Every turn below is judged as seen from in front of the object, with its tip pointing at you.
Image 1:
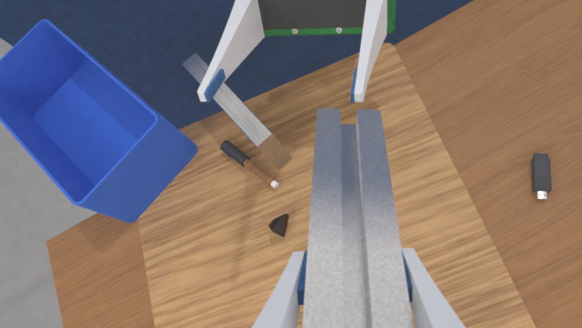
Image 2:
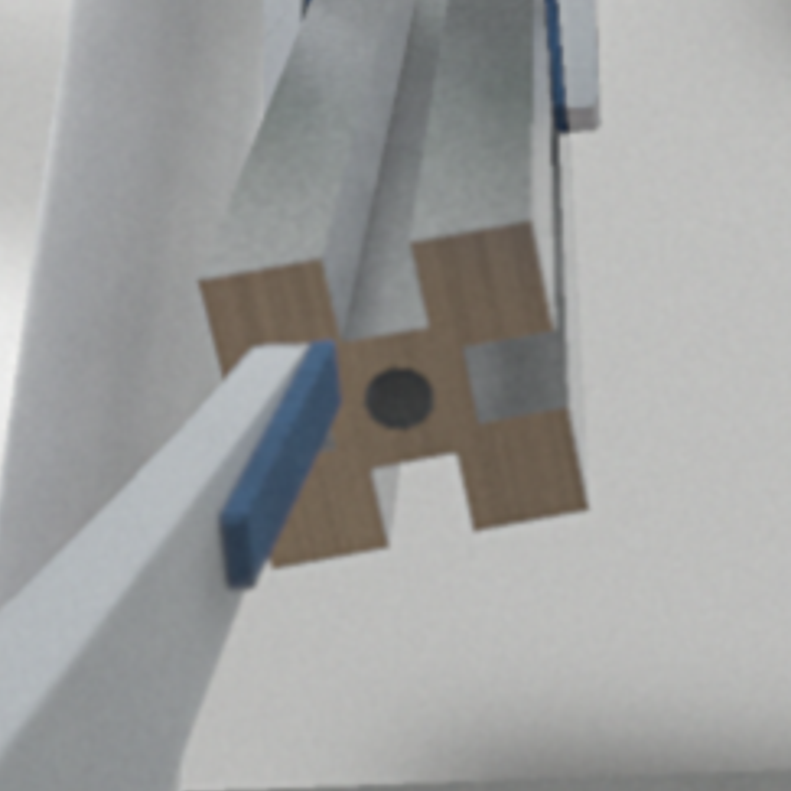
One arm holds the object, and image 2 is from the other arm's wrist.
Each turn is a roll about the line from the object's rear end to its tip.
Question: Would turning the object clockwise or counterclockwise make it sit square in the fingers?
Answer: clockwise

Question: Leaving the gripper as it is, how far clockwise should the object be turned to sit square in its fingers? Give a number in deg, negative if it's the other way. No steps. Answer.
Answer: 5
